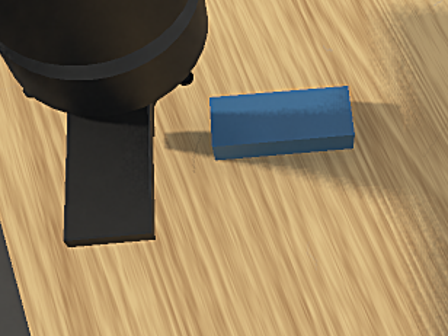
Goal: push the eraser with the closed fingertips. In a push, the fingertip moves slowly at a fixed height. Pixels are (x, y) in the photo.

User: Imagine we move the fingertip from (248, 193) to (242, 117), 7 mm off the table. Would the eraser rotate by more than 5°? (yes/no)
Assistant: yes
